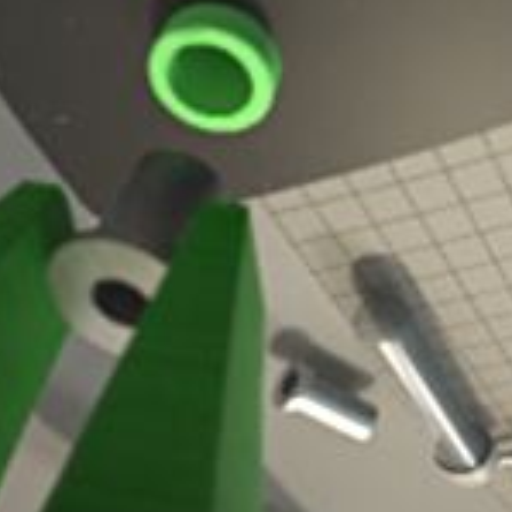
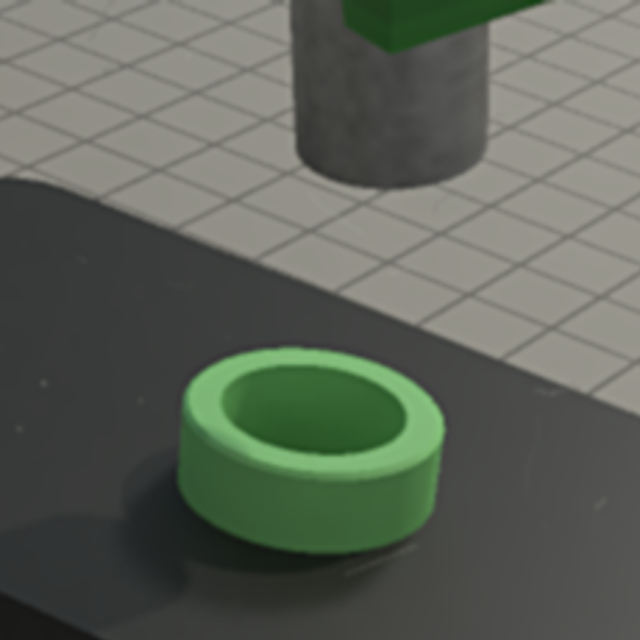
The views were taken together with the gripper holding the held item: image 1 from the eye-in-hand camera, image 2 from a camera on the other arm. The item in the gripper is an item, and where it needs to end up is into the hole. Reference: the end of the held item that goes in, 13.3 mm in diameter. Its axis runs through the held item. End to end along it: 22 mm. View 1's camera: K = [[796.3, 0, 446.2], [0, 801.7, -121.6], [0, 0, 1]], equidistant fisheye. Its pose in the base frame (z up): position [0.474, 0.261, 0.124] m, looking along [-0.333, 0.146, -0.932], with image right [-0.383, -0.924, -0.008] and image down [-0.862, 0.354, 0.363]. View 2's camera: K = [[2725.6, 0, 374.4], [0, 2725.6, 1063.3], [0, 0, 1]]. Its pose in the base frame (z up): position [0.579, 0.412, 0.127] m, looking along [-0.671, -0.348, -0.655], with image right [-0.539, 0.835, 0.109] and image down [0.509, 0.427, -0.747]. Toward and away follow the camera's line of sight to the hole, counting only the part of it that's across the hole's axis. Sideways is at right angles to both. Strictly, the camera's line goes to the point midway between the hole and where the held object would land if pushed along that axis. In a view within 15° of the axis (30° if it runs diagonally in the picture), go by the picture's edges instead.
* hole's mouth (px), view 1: [209, 81]
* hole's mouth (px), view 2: [314, 408]
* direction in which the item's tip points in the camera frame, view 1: [0.00, -0.22, 0.98]
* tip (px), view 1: [178, 192]
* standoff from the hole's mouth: 19.2 mm
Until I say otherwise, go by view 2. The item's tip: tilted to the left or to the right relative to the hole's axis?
right
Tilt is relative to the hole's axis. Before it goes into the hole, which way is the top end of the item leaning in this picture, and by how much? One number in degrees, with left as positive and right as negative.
7°
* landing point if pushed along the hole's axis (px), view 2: [361, 397]
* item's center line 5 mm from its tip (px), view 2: [390, 72]
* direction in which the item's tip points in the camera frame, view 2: [0.02, 0.70, 0.72]
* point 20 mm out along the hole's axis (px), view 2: [342, 140]
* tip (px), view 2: [391, 142]
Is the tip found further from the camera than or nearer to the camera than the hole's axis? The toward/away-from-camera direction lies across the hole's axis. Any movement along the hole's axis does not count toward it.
further
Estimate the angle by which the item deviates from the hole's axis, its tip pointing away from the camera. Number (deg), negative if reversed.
+5
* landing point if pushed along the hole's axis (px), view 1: [213, 104]
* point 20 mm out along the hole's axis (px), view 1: [169, 172]
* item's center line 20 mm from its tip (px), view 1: [128, 291]
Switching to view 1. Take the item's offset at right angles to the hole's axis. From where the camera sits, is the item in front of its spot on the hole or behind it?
behind
